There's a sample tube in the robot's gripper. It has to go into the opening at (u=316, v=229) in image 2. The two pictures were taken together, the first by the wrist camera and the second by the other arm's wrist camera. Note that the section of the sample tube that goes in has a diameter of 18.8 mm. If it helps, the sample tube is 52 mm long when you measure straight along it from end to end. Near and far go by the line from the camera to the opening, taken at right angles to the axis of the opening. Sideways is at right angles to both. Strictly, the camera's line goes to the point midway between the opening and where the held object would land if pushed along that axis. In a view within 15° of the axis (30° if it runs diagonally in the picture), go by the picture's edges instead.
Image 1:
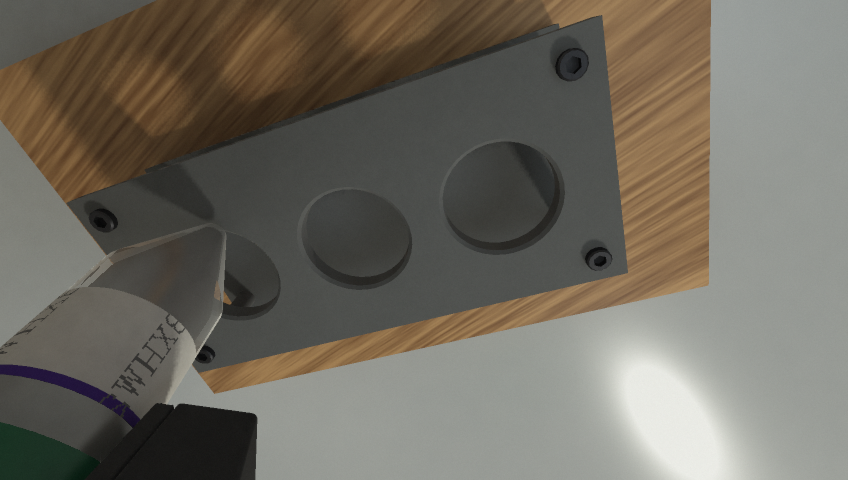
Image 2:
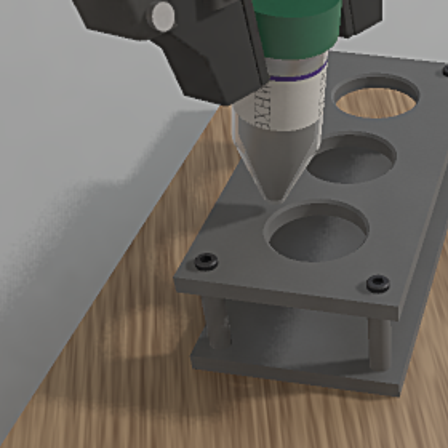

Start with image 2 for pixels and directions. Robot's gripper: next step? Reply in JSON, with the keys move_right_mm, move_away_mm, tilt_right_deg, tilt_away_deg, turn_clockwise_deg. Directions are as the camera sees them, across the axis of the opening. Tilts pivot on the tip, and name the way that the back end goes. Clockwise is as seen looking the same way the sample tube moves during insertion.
{"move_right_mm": 8.8, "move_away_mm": -9.0, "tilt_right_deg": -7, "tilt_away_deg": 6, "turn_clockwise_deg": 0}

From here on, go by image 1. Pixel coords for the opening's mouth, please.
[226, 277]

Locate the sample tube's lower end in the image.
[214, 232]

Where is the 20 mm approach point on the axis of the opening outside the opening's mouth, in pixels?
[168, 341]

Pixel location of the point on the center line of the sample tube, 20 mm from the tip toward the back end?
[150, 308]

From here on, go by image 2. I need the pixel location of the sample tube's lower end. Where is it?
[274, 197]

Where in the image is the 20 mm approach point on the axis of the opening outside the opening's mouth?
[310, 151]

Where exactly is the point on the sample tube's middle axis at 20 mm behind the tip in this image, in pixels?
[276, 124]

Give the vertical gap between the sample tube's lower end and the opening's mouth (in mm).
3.0 mm

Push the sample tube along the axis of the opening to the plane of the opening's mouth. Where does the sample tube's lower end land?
[275, 208]

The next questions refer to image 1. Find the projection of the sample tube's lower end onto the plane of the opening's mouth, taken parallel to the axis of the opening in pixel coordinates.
[221, 226]

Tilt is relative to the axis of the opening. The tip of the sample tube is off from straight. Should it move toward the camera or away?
away

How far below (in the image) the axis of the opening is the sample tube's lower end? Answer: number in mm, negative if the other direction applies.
-8.0
